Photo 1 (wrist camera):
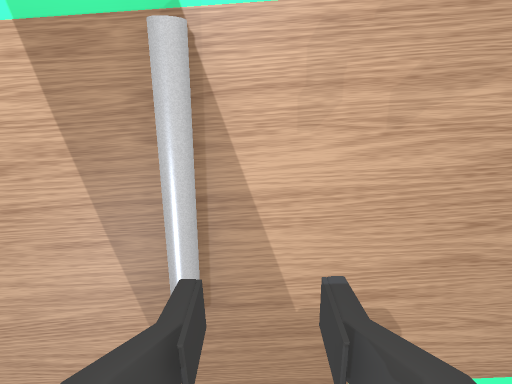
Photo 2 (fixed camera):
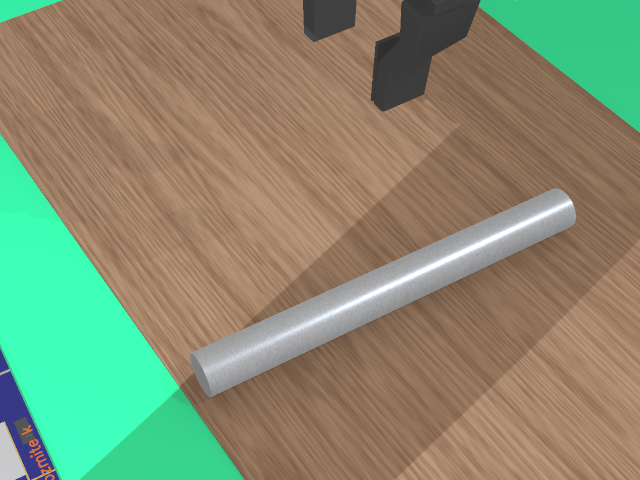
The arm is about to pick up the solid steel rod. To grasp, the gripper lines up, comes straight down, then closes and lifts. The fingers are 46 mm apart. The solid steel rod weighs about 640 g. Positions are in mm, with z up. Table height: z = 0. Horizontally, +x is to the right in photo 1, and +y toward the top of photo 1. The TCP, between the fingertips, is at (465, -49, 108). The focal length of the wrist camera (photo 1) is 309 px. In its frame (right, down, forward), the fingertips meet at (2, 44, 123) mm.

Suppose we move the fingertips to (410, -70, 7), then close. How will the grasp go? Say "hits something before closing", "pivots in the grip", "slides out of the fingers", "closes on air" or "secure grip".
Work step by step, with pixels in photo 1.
Open fingertips: (153, 233) and (216, 232)
Their height above the table: 7 mm
Way in: clear.
The fingers overlap it by 16 mm from their tips.
Width at the pads: 22 mm
Once gripped, the pads press on it head-on.
Weight: about 640 g
Center of mass: (178, 194), 31 mm horizontally from the middle of where it's gripped
The pads can hold that.
Answer: secure grip
